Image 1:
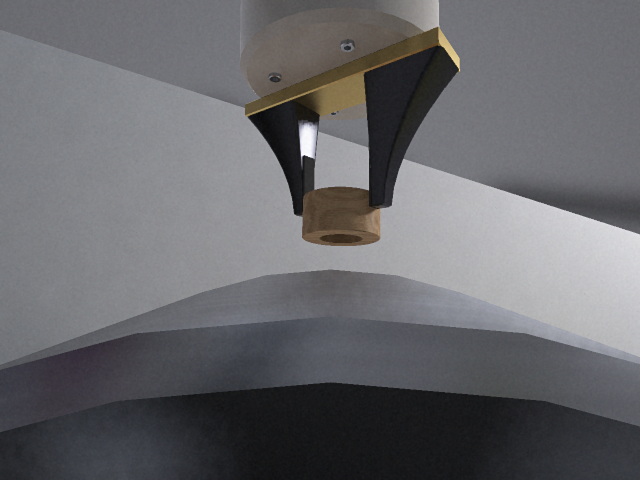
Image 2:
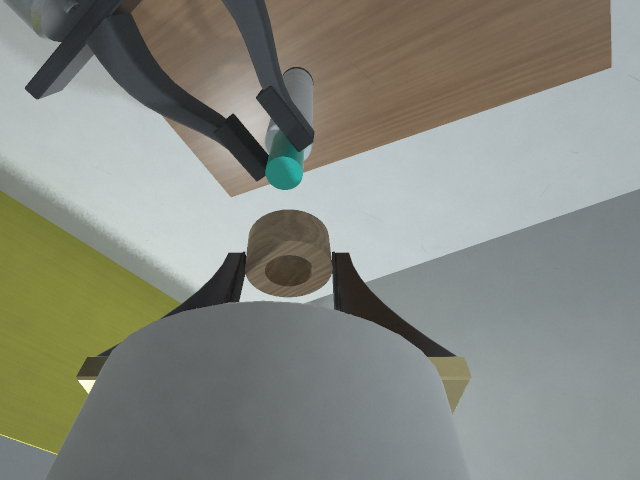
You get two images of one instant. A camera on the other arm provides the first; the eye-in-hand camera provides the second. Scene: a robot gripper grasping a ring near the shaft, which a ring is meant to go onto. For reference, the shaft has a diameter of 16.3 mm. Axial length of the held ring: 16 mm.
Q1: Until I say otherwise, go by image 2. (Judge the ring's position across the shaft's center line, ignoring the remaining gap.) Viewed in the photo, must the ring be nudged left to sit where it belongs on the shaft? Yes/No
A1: Yes
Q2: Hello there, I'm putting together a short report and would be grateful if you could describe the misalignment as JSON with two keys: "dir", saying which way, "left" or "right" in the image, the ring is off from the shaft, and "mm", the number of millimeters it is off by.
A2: {"dir": "right", "mm": 5}
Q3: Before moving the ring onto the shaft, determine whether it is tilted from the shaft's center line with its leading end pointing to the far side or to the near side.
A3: near side
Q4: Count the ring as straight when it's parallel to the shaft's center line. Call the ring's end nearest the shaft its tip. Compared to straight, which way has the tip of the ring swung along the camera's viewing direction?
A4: Toward the camera
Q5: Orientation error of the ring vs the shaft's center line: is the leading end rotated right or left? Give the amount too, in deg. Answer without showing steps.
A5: 4 degrees left
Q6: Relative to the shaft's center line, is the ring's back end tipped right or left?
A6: right
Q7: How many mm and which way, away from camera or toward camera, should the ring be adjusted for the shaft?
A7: 11 mm toward the camera.
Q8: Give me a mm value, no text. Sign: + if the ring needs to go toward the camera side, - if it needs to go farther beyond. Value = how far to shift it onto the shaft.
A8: 11
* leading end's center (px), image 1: (341, 238)
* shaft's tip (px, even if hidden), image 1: (330, 324)
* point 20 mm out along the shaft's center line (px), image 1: (330, 267)
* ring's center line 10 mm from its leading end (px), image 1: (341, 214)
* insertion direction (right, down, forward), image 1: [0.00, 1.00, -0.07]
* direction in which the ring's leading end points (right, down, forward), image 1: [-0.02, 0.98, -0.19]
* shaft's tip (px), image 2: (284, 173)
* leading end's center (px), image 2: (289, 239)
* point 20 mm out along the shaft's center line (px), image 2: (280, 198)
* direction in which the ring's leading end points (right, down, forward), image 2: [-0.06, -0.70, 0.71]
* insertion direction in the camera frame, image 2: [0.00, -0.62, 0.79]
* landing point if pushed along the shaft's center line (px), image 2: (293, 196)
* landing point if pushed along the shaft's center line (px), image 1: (341, 319)
